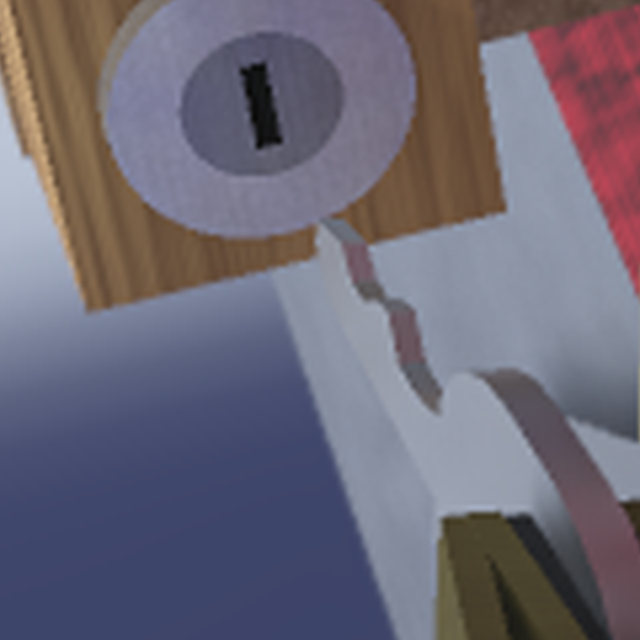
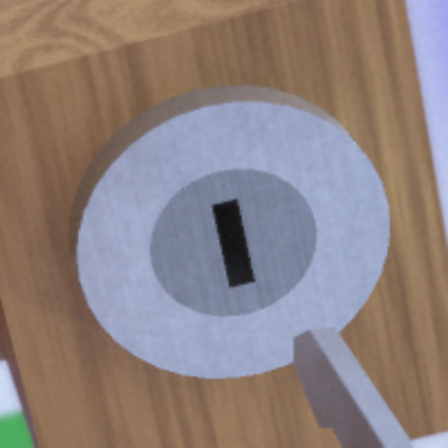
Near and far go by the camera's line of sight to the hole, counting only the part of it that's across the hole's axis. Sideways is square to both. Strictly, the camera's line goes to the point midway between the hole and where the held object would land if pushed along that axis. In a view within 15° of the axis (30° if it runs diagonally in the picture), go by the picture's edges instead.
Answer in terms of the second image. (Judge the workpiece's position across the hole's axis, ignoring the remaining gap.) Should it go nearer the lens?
No
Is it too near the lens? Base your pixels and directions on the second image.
Yes
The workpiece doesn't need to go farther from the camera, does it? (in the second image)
Yes, it does.
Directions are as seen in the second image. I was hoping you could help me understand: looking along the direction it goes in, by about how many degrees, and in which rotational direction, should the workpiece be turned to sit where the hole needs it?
11° counterclockwise
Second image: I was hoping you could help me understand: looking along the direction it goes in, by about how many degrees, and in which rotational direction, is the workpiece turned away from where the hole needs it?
11° clockwise
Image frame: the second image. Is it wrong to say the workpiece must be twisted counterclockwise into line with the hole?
No
